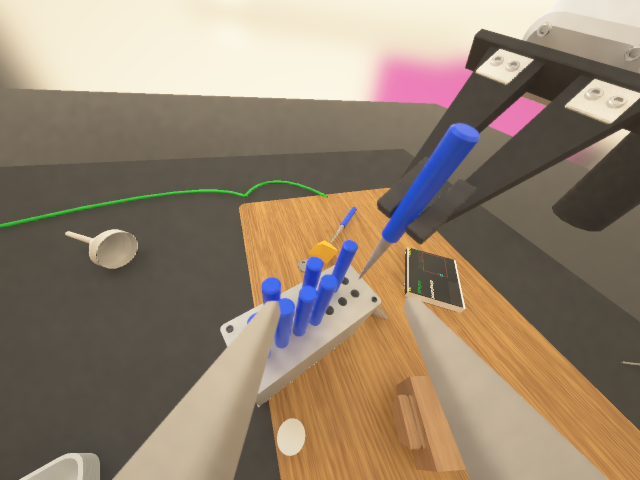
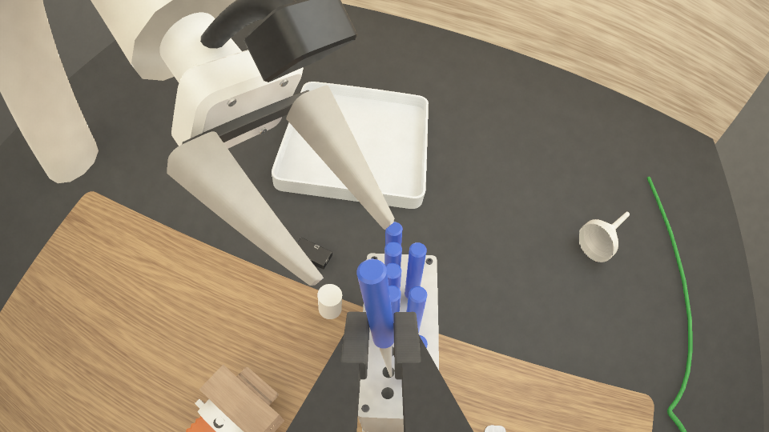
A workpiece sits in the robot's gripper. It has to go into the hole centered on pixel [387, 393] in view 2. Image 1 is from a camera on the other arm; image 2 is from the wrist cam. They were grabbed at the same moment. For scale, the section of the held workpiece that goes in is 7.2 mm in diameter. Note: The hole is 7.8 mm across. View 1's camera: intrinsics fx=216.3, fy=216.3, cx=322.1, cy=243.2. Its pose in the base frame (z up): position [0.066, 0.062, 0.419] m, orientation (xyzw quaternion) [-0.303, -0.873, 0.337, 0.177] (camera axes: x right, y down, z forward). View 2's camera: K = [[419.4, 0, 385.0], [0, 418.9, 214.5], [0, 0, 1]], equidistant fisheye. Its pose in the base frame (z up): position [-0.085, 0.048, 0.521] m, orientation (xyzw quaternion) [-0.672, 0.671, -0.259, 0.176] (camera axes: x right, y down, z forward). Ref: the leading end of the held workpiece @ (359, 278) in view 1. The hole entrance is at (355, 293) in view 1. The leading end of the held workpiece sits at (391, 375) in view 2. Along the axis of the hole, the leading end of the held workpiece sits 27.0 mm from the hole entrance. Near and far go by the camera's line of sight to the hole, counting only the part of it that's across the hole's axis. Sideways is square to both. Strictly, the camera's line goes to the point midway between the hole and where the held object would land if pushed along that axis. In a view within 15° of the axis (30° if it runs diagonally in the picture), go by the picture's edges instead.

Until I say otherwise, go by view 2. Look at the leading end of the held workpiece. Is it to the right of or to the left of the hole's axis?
right

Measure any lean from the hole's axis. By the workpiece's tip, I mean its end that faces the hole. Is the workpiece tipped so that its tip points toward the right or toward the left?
Its tip points toward the right.

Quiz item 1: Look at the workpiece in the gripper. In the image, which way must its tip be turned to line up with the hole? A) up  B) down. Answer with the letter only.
A

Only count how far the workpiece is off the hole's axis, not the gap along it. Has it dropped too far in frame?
No

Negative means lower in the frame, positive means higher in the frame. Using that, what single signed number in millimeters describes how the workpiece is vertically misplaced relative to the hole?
+4.7 mm
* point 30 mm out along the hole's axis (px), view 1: (366, 275)
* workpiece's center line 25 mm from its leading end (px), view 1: (370, 262)
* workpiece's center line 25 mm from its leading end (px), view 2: (388, 361)
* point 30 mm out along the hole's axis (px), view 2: (388, 382)
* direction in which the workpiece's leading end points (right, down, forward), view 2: [0.07, 0.64, 0.77]
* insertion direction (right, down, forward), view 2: [-0.01, 0.59, 0.81]
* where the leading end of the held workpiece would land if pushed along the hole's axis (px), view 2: (390, 386)
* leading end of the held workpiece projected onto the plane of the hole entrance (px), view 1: (349, 294)

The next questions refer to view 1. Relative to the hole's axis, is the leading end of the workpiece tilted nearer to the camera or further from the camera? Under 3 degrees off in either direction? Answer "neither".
further

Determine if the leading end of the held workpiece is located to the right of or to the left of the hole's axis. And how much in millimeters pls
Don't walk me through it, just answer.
3.1 mm left
